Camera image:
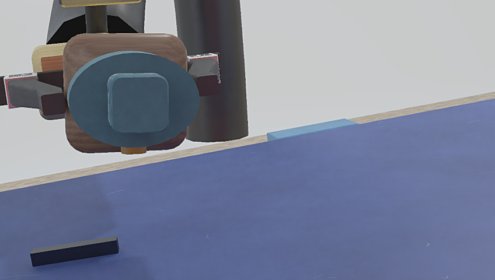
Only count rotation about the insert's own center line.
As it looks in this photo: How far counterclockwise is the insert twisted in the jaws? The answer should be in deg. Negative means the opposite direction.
-6
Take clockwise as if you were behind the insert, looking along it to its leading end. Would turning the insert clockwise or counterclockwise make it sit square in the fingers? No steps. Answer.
Clockwise
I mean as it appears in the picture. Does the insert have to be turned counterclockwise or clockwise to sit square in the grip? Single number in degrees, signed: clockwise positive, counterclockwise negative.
-6
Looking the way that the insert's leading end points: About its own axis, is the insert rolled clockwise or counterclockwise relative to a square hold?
Counterclockwise
